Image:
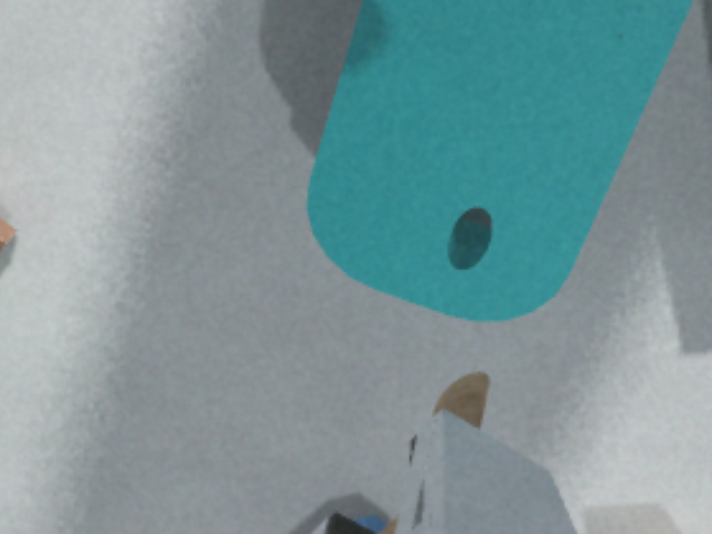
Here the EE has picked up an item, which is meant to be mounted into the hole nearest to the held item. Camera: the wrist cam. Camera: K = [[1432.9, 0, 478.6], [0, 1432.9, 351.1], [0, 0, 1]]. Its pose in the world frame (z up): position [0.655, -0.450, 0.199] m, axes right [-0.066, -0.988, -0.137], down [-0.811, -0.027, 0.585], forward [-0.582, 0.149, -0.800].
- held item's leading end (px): (461, 397)
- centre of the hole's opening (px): (469, 239)
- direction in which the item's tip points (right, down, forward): [0.12, -0.55, 0.83]
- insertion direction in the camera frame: [0.14, -0.58, 0.80]
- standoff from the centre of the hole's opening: 35.6 mm
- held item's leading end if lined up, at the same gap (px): (430, 384)
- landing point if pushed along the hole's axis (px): (497, 250)
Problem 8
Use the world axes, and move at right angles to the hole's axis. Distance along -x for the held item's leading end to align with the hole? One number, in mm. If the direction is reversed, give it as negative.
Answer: -1.9
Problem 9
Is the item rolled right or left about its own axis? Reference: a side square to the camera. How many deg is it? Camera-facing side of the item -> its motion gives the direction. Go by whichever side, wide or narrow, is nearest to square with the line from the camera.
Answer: right, 28°
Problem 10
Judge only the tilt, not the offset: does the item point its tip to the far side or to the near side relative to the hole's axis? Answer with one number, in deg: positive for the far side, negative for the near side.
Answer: +3
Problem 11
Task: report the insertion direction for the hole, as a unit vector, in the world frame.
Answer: [0.00, 0.00, -1.00]
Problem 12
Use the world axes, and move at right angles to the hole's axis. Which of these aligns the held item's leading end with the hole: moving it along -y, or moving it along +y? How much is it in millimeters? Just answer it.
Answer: +y, 3.9 mm
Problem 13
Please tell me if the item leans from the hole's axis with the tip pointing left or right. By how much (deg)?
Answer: 0°
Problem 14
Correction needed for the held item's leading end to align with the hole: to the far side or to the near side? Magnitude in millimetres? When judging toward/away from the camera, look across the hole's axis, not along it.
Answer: near side, 0.7 mm
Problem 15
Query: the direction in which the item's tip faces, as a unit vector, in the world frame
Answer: [-0.04, 0.01, -1.00]
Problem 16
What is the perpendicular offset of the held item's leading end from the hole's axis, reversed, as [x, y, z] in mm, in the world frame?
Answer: [1.9, 3.9, 0.0]
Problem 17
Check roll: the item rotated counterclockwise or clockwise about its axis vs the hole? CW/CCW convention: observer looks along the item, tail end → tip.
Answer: clockwise
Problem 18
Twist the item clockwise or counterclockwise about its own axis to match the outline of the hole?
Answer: counterclockwise
